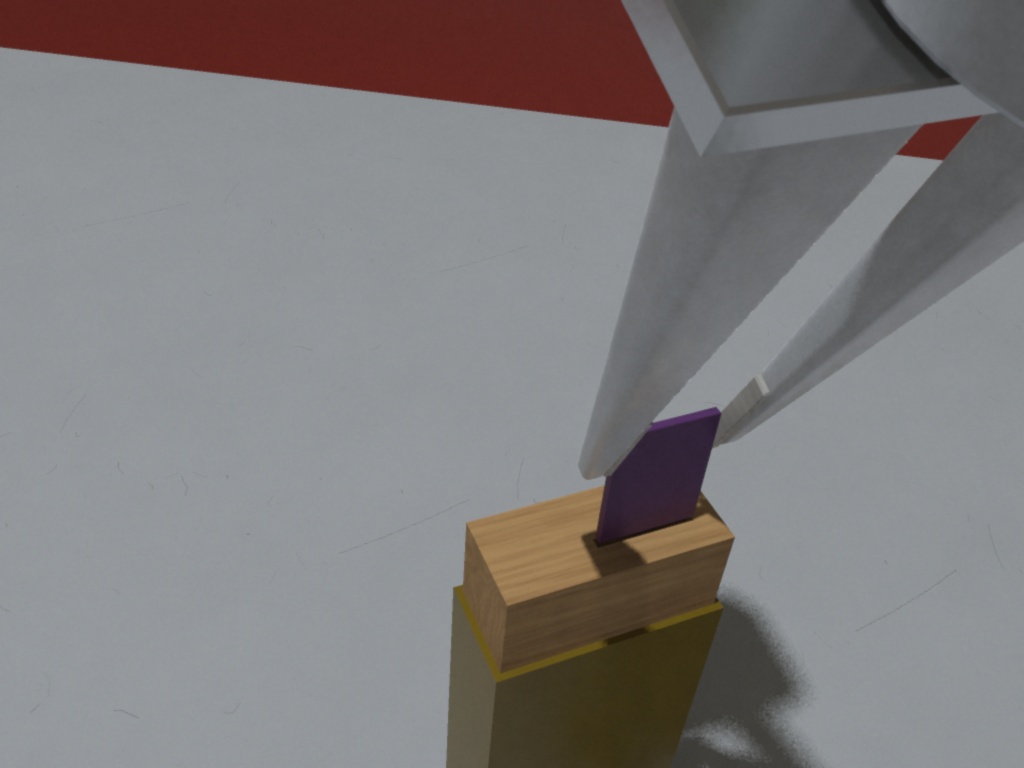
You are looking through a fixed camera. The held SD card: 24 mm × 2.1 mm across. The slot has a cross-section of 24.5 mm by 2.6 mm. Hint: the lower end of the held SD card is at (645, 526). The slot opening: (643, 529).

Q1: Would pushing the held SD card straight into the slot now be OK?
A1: Yes. It's lined up and straight, so push it straight in.

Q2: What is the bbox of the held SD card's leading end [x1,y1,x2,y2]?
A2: [595, 510, 693, 543]

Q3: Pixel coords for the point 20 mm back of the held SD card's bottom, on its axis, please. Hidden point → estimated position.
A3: (659, 463)

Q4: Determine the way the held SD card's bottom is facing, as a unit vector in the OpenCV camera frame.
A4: [-0.06, 0.76, 0.65]

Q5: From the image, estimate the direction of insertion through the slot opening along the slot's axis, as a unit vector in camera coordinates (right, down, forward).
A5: [-0.06, 0.76, 0.65]

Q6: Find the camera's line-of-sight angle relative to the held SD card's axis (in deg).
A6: 43

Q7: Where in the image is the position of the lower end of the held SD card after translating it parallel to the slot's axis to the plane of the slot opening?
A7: (644, 530)
